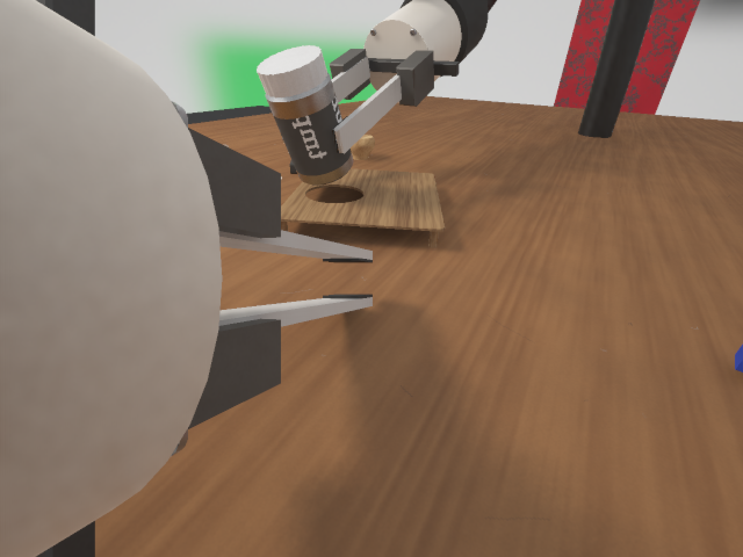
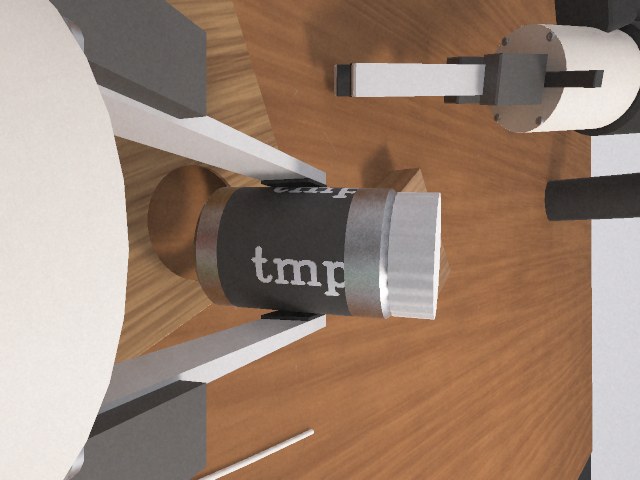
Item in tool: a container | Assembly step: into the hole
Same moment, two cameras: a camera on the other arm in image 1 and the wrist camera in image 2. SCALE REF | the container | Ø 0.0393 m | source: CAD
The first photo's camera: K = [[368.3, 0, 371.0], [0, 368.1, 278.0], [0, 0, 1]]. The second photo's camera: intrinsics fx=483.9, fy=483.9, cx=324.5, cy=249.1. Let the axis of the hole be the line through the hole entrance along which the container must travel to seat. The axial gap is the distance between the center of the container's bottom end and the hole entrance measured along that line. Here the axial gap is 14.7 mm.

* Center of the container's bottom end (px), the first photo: [326, 169]
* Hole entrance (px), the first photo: [334, 193]
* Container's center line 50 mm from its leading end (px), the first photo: [301, 96]
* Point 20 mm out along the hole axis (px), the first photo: [334, 164]
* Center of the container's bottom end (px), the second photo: [221, 246]
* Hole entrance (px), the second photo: [199, 222]
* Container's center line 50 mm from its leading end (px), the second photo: [369, 252]
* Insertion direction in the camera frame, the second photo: [-0.79, 0.00, 0.62]
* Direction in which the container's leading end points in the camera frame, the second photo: [-0.96, -0.04, 0.27]
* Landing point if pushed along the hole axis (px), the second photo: [194, 246]
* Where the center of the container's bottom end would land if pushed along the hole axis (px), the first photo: [327, 190]
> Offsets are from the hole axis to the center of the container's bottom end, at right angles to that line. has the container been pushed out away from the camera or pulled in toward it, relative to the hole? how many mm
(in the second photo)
pulled in toward the camera, 3 mm
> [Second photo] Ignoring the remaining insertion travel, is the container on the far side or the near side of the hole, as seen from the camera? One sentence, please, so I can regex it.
It is on the near side.
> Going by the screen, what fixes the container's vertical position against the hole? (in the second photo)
Bring it higher
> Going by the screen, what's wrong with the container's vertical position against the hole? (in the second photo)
It's low
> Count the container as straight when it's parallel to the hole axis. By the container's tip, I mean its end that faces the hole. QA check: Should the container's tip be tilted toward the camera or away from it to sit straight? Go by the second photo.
The tip should be tilted 22.5° away from the camera.
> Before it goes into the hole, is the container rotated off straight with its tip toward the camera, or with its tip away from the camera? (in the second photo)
It's rotated with its tip toward the camera.
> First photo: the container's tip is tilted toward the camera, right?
no
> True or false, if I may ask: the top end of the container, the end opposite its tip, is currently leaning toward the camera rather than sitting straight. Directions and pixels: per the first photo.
True
